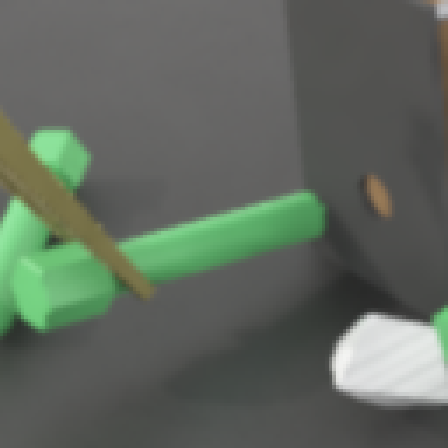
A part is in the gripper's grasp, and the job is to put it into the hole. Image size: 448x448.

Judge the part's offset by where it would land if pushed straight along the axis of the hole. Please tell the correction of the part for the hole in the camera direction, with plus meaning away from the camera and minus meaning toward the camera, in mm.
-31 mm

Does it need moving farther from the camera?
No.

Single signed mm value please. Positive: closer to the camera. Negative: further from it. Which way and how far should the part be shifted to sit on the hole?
31

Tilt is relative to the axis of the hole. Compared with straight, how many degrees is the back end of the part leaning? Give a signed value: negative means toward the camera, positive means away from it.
-5°

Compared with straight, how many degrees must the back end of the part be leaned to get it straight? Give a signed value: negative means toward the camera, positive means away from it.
+5°

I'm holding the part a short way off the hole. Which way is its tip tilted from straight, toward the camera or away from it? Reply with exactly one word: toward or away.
away

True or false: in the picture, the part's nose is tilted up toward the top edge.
False
